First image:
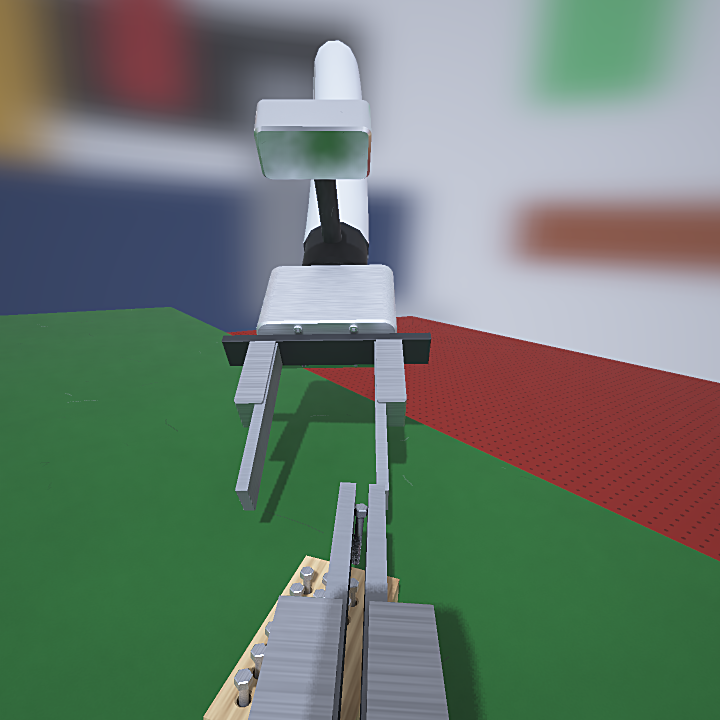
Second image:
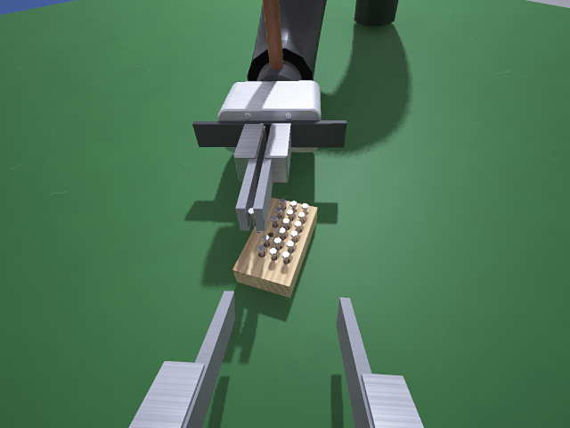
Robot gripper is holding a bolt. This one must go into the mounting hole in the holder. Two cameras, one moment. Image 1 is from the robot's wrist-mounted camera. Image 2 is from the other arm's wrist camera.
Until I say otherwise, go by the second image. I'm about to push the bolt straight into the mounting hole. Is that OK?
Not yet. Tilt the bolt's top 3° right, pivoting on its tip. Move the bolt 8.7 mm right and 11.9 mm to the far side. Then push it straight in.
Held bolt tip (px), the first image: [355, 562]
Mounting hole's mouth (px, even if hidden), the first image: [334, 640]
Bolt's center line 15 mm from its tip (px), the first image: [359, 525]
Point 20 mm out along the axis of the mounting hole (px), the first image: [336, 591]
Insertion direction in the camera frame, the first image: [-0.04, 0.97, 0.25]
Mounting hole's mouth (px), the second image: [271, 234]
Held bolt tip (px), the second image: [258, 232]
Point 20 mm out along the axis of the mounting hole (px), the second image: [268, 217]
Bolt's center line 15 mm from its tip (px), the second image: [254, 218]
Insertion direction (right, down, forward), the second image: [0.05, 0.64, 0.76]
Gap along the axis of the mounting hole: 20.8 mm
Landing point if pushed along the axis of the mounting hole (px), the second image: [261, 249]
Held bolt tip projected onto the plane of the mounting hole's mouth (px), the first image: [352, 610]
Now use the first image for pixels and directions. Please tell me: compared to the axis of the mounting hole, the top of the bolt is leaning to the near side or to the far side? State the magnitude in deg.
2° to the far side
